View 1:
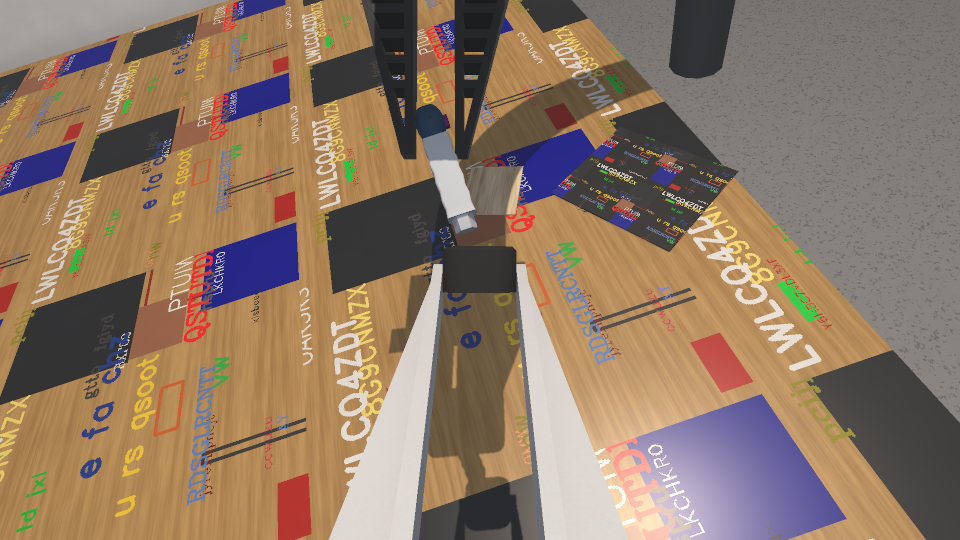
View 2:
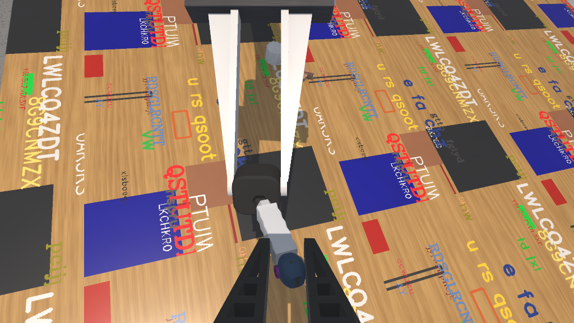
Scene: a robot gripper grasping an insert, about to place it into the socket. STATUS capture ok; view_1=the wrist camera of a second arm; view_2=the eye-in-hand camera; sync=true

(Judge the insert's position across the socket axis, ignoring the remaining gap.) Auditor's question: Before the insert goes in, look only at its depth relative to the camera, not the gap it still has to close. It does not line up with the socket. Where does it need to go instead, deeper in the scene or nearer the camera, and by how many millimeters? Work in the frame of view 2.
Deeper in the scene, 2.3 mm
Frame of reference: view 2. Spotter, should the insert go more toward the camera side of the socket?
No
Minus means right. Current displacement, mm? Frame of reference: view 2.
-2.5 mm
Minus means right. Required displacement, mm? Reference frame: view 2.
2.5 mm
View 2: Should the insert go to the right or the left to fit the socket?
It should go to the left.
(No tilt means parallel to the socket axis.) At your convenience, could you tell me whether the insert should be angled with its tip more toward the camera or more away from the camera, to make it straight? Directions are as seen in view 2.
Away
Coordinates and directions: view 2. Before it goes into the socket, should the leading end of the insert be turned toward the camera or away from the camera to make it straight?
away
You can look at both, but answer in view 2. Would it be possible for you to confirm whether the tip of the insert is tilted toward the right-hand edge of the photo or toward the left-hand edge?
It is tilted toward the left-hand edge.
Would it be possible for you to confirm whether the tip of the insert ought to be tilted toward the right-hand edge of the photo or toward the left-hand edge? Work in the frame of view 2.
It ought to be tilted toward the right-hand edge.
